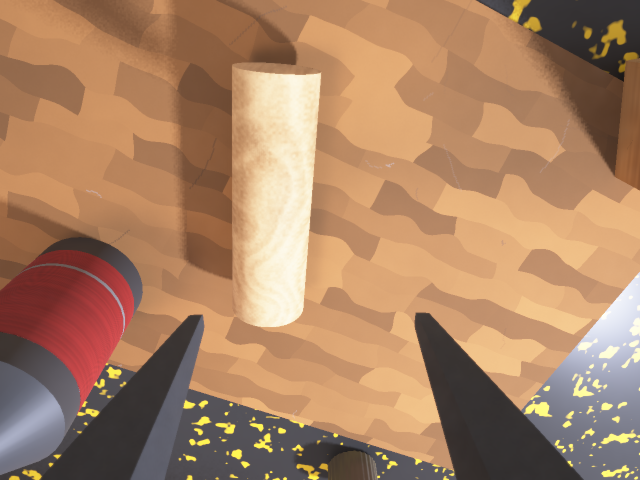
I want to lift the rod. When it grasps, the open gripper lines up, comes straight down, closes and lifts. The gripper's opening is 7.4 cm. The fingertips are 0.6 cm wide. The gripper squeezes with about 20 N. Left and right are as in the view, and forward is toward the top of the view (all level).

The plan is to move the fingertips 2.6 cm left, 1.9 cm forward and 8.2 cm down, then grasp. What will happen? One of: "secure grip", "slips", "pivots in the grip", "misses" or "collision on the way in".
secure grip

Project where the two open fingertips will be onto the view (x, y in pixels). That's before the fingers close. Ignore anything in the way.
[178, 188] and [330, 188]

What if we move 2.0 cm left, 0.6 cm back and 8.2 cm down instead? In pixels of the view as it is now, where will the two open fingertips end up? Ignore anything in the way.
[197, 234] and [342, 233]

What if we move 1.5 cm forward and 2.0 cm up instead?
[184, 319] and [433, 317]

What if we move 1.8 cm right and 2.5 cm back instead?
[260, 374] and [457, 372]

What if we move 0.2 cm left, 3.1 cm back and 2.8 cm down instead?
[218, 342] and [389, 340]
